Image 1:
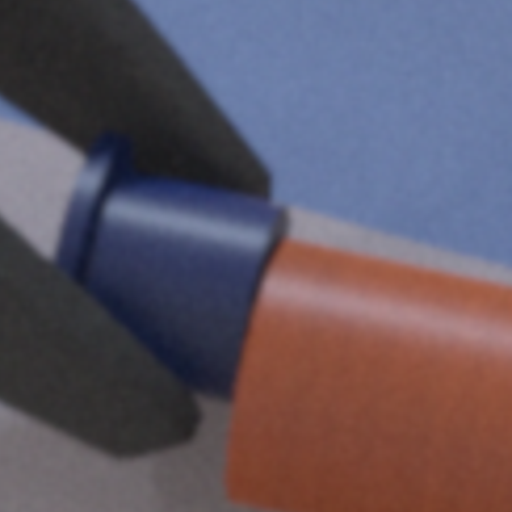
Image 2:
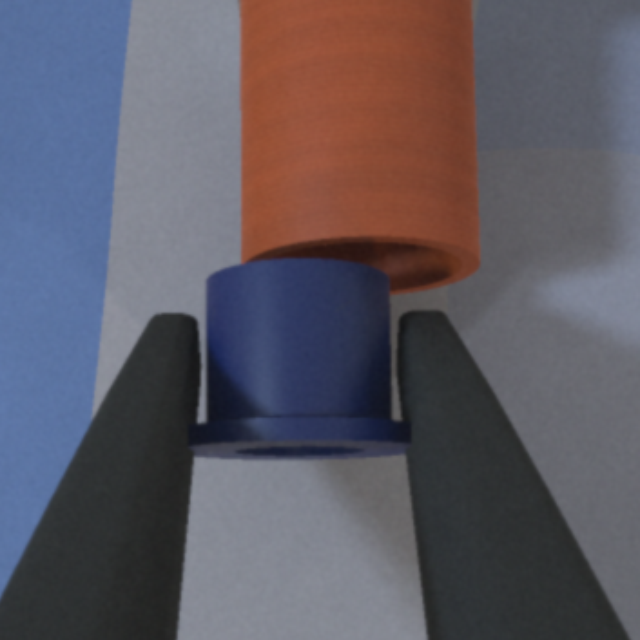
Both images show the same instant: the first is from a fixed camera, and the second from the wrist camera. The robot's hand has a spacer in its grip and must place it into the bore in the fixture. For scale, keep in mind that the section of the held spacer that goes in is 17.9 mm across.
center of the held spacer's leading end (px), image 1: [264, 305]
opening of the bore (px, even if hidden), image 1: [261, 370]
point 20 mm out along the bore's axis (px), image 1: [35, 321]
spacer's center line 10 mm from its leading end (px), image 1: [152, 281]
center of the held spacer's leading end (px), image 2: [297, 282]
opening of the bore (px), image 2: [360, 270]
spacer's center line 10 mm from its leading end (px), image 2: [298, 383]
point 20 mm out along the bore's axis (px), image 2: [363, 472]
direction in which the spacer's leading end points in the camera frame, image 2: [-0.01, -0.99, 0.11]
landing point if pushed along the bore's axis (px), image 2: [297, 269]
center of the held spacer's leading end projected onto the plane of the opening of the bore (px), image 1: [279, 309]
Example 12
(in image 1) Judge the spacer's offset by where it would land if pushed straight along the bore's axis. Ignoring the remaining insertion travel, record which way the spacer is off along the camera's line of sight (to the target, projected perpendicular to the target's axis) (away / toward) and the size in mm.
Away, 3 mm
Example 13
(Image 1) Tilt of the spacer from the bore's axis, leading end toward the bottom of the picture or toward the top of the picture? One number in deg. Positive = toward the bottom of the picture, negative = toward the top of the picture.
0
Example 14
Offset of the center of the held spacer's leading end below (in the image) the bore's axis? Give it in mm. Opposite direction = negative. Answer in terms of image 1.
-5
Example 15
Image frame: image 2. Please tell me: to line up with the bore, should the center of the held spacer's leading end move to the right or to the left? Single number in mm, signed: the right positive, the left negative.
6
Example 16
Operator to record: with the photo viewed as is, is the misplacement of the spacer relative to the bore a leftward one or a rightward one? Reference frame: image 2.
Leftward
